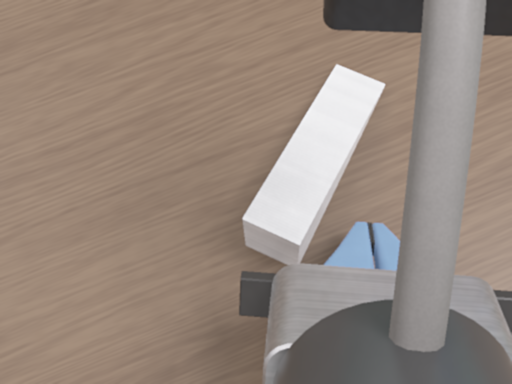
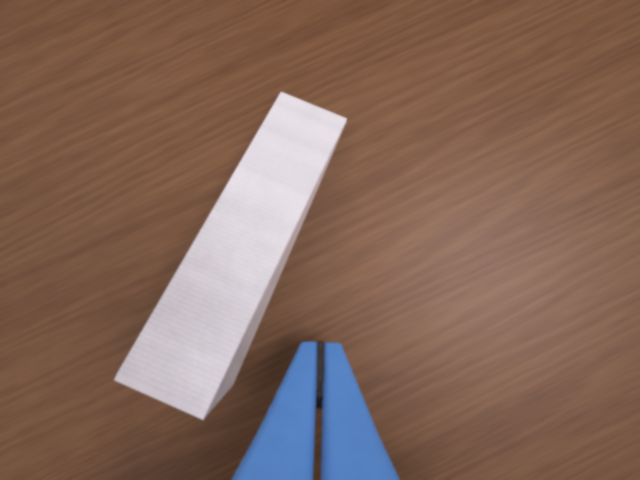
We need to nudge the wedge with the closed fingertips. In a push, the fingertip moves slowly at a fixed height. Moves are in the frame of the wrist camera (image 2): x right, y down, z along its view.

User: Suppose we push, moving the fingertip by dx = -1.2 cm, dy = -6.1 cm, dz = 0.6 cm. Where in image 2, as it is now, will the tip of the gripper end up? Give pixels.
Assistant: [281, 150]

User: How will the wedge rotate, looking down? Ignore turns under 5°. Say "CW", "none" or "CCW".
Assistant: CCW
